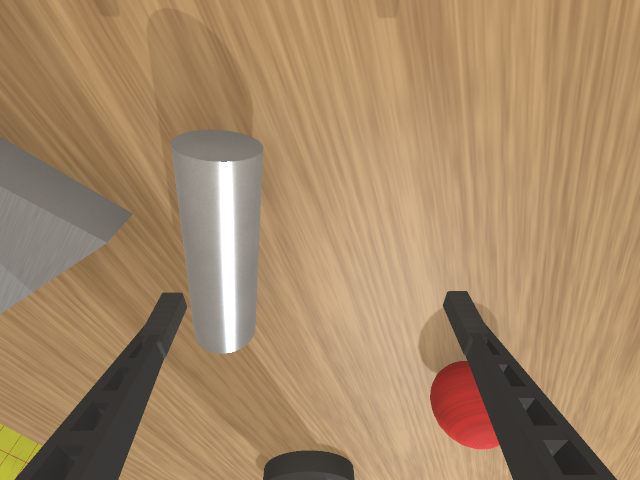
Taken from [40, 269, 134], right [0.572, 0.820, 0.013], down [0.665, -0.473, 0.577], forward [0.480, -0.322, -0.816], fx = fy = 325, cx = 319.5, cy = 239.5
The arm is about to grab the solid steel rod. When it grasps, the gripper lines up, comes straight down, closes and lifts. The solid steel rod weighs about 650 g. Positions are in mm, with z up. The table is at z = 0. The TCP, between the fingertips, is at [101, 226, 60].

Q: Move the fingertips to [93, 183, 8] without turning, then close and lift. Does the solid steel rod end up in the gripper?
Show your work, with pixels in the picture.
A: Open fingertips: [146, 246] and [317, 245]
Their height above the table: 8 mm
Way in: clear.
The fingers overlap it by 24 mm from their tips.
Width at the pads: 32 mm
Once gripped, the pads press on it about 5° from head-on.
Weight: about 650 g
Center of mass: [222, 254], 1 mm horizontally from the middle of where it's gripped
The pads can hold that.
Answer: Yes.

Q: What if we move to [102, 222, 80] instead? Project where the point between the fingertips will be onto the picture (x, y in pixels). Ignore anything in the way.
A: [305, 357]

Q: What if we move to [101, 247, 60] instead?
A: [371, 270]

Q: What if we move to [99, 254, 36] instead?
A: [378, 210]
